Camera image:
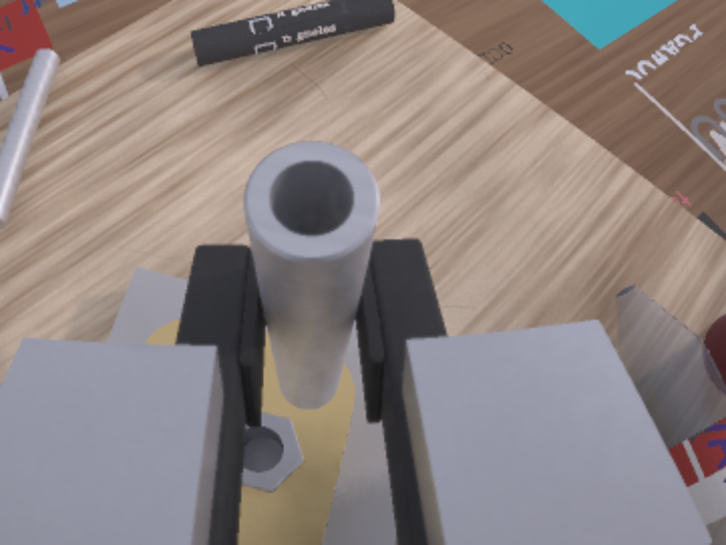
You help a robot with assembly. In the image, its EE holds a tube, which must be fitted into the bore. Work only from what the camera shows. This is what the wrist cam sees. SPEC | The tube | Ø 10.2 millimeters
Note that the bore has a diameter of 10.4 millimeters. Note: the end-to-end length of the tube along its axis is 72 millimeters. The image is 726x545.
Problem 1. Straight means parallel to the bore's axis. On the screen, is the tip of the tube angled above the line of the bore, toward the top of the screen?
Yes
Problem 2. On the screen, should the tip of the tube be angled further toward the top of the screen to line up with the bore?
No
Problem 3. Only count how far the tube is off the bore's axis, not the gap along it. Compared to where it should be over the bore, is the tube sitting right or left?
right
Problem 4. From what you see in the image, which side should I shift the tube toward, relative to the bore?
The left
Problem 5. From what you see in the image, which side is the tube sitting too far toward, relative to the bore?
The right
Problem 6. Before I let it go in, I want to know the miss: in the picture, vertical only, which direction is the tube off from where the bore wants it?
Up
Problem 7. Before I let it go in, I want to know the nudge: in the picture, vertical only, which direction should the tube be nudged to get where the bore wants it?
Down
